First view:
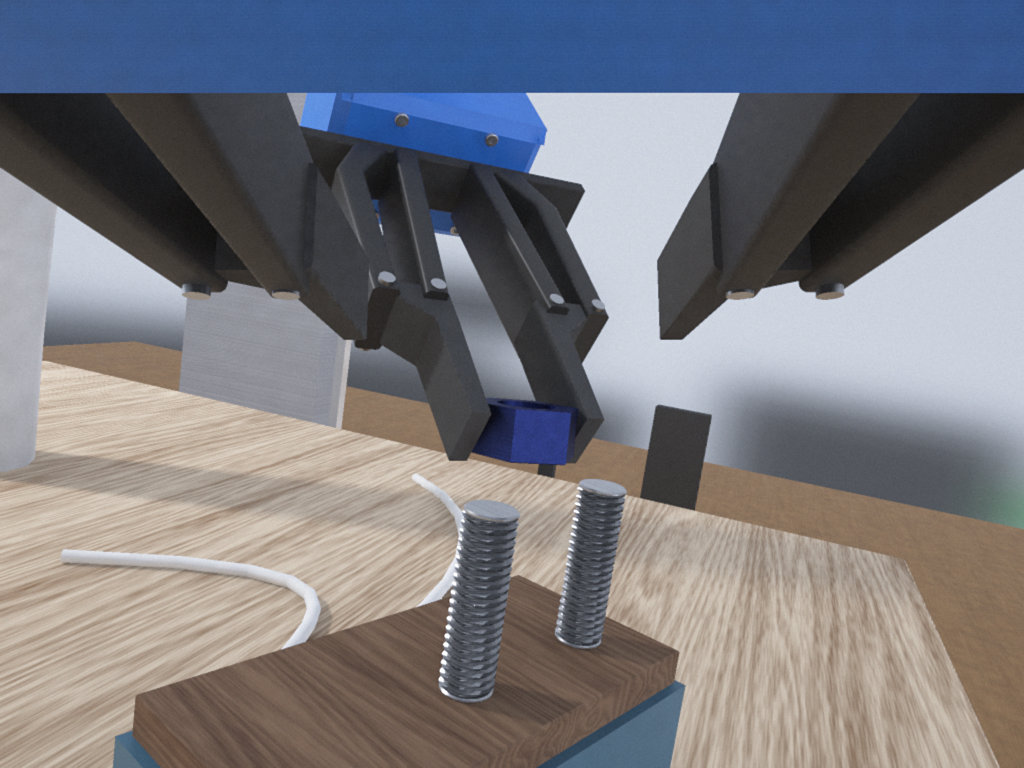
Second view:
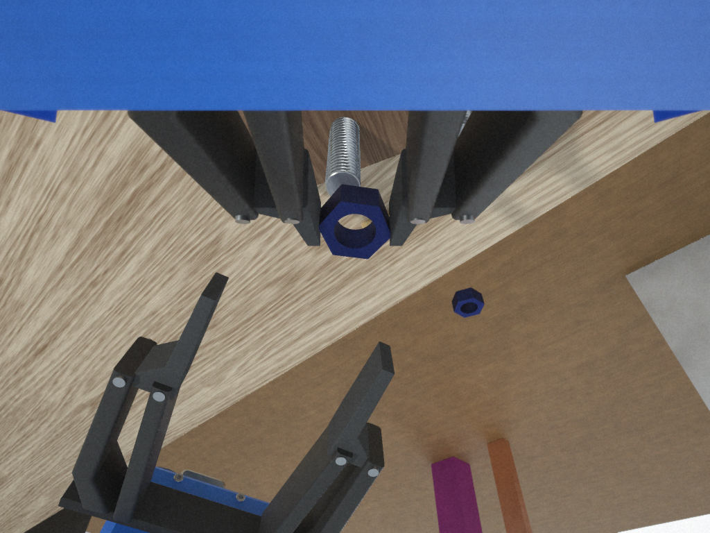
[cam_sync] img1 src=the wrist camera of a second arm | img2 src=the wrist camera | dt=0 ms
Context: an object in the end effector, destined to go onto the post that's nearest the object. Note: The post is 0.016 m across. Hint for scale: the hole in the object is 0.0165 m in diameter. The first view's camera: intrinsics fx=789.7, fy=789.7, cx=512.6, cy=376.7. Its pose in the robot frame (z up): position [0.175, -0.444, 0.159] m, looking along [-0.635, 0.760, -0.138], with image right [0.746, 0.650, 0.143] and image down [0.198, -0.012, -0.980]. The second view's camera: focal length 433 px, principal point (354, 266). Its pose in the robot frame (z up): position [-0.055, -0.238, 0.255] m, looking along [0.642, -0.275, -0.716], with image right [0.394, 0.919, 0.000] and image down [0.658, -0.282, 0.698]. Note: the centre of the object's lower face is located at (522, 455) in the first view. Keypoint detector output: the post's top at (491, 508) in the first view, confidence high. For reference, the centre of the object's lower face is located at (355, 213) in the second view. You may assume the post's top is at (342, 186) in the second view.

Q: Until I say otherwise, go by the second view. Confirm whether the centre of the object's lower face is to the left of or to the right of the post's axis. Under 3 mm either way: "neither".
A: Right
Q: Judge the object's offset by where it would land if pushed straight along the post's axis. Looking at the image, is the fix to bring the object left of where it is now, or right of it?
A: The fix is to bring it left.
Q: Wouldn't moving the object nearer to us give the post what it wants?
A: Yes
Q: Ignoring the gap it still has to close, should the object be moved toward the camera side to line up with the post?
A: Yes
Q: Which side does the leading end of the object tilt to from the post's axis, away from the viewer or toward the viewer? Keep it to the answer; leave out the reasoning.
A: Away
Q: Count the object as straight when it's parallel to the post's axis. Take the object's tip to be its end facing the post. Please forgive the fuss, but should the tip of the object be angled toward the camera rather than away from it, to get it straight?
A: Yes
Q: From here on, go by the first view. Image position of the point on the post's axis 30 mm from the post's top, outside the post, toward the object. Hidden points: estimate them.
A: (507, 400)
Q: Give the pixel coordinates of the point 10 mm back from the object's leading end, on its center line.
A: (526, 418)
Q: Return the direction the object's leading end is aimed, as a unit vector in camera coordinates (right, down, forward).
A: [-0.10, 0.99, 0.06]
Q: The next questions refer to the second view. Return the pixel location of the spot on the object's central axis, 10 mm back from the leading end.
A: (355, 226)
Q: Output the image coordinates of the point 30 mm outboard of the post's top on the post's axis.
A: (341, 230)
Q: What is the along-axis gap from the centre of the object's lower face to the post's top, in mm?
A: 15.8
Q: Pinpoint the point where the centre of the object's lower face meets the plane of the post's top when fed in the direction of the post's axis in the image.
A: (355, 191)
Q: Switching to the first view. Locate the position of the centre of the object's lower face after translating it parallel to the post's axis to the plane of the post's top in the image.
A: (513, 511)
